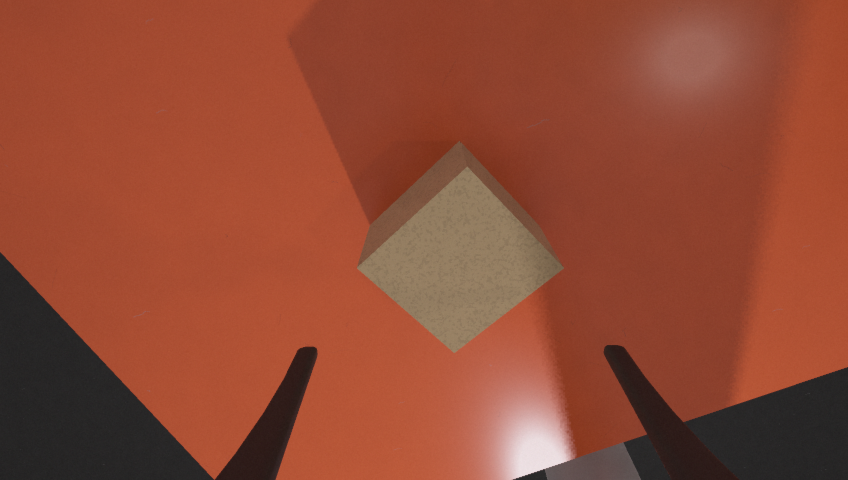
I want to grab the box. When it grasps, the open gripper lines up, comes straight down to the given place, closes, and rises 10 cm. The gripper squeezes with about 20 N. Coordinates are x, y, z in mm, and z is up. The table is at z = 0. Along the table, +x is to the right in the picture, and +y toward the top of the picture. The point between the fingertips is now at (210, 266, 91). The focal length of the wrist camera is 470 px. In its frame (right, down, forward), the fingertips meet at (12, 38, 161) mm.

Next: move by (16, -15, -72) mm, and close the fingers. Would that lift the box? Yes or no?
No
